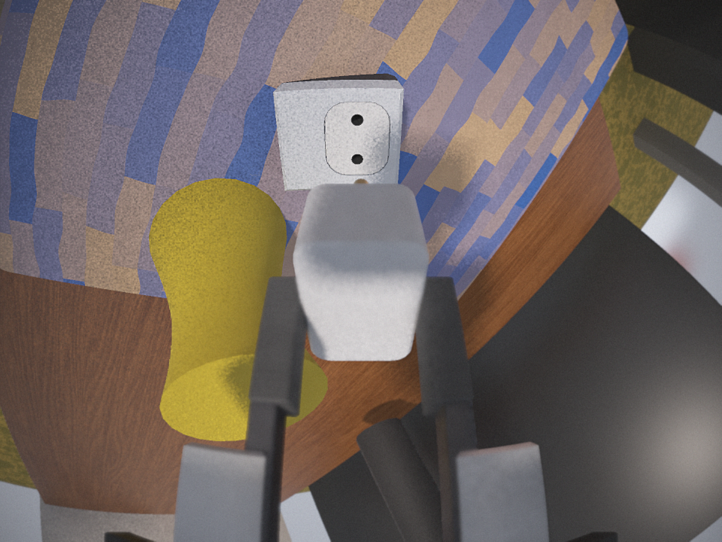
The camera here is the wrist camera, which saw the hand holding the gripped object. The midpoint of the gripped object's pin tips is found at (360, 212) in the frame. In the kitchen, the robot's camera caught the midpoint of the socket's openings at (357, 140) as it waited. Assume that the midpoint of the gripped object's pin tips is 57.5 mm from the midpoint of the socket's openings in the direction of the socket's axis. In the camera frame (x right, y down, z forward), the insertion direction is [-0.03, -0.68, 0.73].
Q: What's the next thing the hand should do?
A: Shift the gripped object 1.4 mm toward the viewer. Then push it straight in.
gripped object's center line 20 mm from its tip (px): (360, 256)
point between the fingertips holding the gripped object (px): (360, 291)
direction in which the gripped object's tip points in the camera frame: [0.00, -0.69, 0.72]
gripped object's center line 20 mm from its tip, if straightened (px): (363, 255)
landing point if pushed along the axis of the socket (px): (357, 143)
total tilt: 2°
